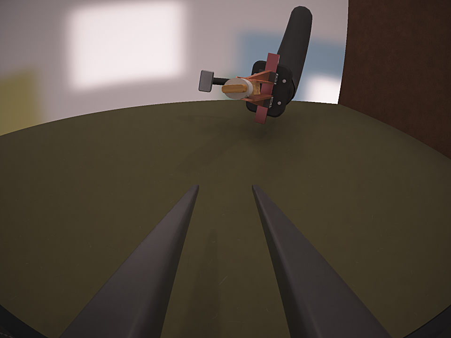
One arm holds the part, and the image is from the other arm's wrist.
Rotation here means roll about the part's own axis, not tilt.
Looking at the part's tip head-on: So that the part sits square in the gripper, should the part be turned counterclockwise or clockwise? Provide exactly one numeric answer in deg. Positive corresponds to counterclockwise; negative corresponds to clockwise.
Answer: -13
